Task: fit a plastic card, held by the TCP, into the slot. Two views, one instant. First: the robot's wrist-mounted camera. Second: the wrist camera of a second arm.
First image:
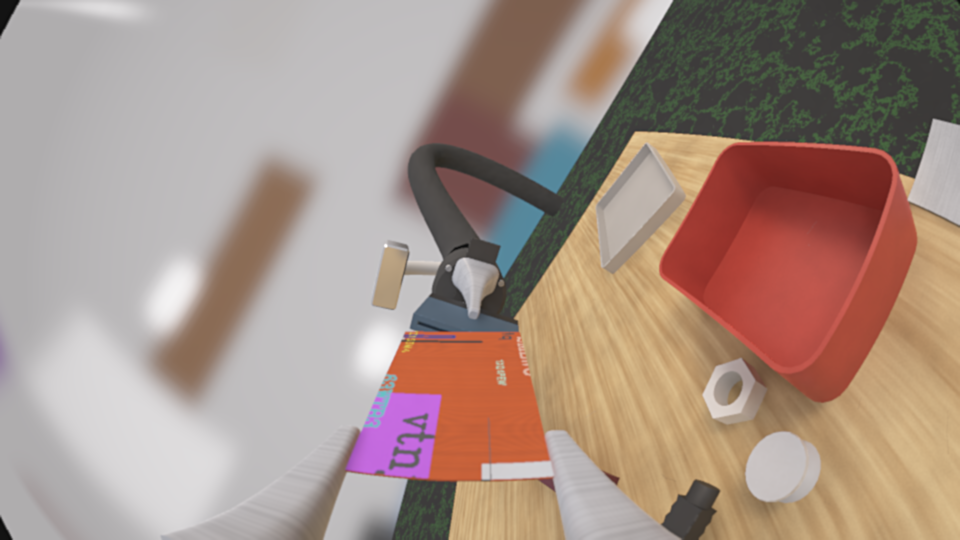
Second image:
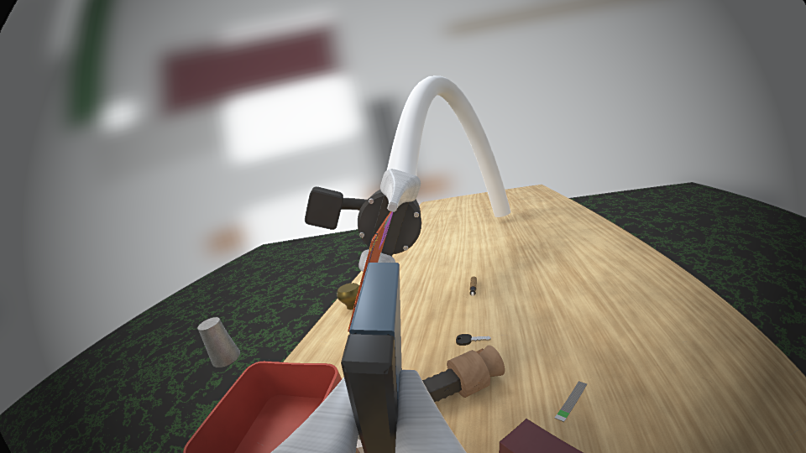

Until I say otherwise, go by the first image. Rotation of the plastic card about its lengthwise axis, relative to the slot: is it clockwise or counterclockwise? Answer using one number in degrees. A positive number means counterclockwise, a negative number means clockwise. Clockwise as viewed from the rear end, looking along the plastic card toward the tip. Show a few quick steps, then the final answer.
Across its tip, its midline runs from [408, 332] to [516, 332]
Matched to the slot, that would run from [409, 317] to [513, 346]
So it's rolled about 17° counterclockwise
Final answer: 17

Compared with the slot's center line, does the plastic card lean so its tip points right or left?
left

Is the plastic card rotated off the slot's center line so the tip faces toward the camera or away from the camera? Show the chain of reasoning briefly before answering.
If it were straight, the plastic card would be seen about 23° from end-on
It's seen about 26° from end-on
Its rear end leans 26 - 23 = 3° away from the camera, so its tip points toward the camera
Final answer: toward

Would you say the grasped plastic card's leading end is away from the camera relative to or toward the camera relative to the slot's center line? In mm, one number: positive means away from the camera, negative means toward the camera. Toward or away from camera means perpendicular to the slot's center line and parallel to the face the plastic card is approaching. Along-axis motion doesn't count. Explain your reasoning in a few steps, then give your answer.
The first image: tip at [462, 332], slot at [463, 338]
The second image: tip at [359, 289], slot at [387, 333]
Let g be the gap along the axis, d the offset away from the first image's camera, and s the offset to the right in the first image
s ≈ -1.9 mm
In the first image it looks -2.3 mm out along the axis: 0.4 g + 0.92 d + 0.01 s = -2.3
In the second image it looks 19.6 mm out along the axis: 0.66 g + 0.12 d - 0.74 s = 19.6
Solving: g = 30.4 mm, d = -15.7 mm
Final answer: -15.7

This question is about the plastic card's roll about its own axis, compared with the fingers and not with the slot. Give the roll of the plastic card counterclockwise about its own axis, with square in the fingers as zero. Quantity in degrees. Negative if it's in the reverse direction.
0
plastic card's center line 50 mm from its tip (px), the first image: [454, 397]
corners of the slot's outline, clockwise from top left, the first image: [419, 322], [510, 351], [508, 354], [418, 325]
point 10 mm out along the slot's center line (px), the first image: [461, 345]
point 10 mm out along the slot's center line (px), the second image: [389, 318]
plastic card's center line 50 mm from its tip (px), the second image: [376, 256]
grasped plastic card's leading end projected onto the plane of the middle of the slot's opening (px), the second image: [347, 329]
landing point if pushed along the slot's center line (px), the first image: [469, 312]
